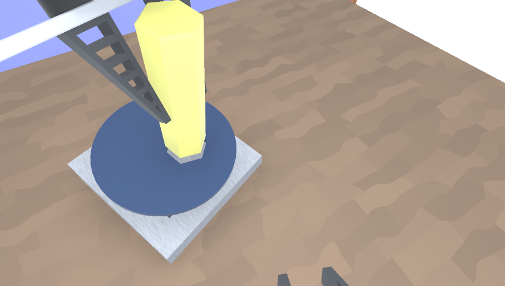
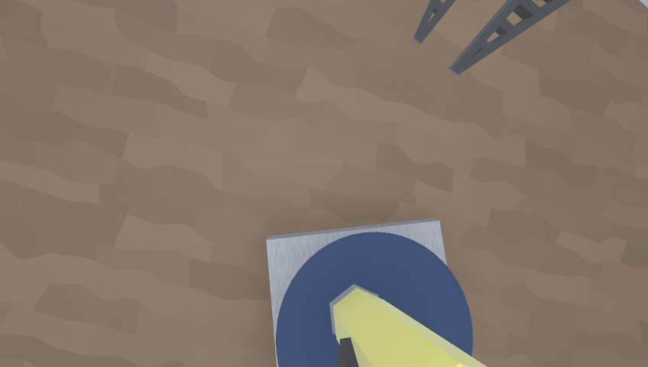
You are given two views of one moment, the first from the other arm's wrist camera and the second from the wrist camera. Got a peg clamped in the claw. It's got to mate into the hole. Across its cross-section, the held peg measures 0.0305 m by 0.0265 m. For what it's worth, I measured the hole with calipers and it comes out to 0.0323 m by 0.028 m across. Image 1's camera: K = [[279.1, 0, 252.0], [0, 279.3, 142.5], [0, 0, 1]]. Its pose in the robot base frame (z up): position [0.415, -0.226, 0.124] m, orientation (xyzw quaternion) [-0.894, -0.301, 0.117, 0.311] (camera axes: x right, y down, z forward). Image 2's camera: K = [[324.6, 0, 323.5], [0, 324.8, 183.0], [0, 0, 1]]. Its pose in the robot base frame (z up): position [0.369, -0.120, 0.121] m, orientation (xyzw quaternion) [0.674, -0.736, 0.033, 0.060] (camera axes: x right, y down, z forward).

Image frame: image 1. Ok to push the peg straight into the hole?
Yes. It's lined up and straight, so push it straight in.
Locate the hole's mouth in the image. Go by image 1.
(186, 145)
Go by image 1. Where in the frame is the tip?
(186, 141)
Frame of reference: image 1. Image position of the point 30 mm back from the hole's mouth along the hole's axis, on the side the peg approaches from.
(183, 122)
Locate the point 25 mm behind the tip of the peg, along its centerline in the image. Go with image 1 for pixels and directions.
(183, 122)
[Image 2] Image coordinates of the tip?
(359, 318)
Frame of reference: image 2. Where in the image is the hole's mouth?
(357, 315)
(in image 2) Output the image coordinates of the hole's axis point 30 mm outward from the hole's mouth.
(371, 331)
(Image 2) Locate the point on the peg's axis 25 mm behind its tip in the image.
(372, 332)
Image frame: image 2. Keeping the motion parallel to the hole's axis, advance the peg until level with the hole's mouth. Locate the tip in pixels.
(357, 315)
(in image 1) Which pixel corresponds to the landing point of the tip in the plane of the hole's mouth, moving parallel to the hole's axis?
(186, 145)
